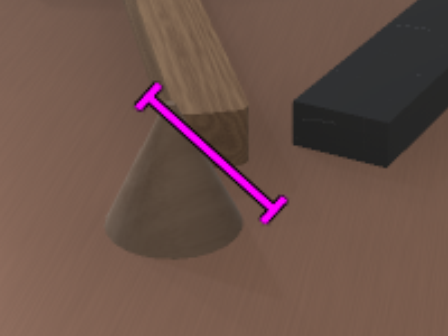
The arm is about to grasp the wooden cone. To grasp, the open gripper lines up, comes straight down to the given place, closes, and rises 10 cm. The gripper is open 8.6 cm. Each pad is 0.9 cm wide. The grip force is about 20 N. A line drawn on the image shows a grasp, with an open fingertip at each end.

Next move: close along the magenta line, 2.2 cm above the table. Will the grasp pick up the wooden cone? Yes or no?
No
